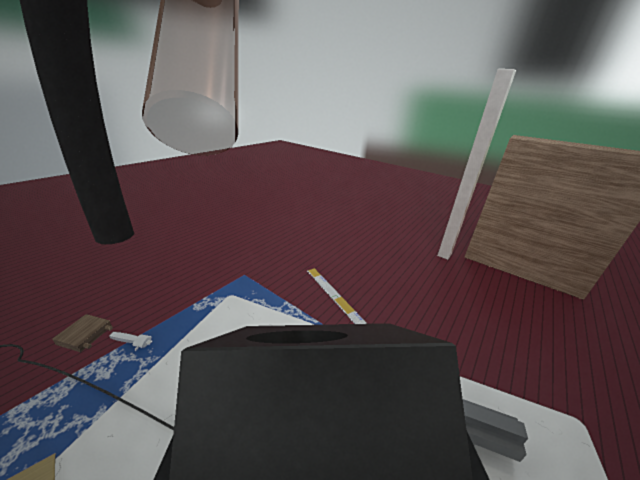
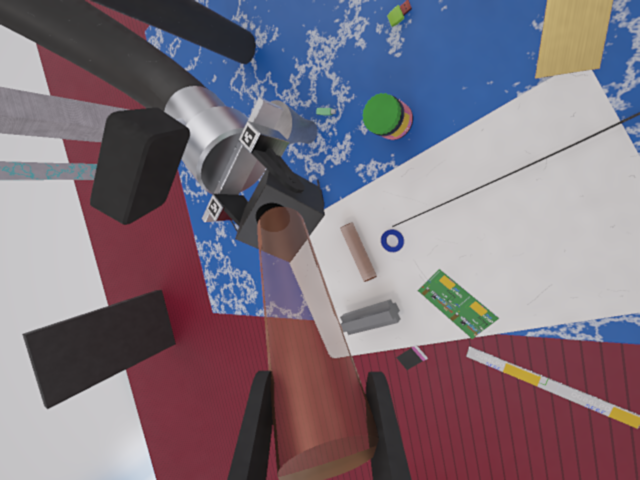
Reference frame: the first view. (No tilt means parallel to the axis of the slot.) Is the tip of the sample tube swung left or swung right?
It's swung right.
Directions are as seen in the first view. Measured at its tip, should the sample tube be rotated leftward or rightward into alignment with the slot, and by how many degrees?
Leftward, 3°
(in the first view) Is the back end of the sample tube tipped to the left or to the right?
left
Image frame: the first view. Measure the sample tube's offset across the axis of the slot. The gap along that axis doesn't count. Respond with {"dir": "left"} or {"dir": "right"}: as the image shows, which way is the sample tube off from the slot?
{"dir": "left"}
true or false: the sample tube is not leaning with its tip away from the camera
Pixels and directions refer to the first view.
true
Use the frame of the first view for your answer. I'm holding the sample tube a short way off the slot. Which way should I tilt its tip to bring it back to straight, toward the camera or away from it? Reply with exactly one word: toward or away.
away
